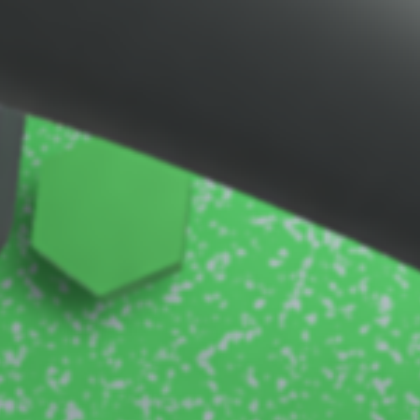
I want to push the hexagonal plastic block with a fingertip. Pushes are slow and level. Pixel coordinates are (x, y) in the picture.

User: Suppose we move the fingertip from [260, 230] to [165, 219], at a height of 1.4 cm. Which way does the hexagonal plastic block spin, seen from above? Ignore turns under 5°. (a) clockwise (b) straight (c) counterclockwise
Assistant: b
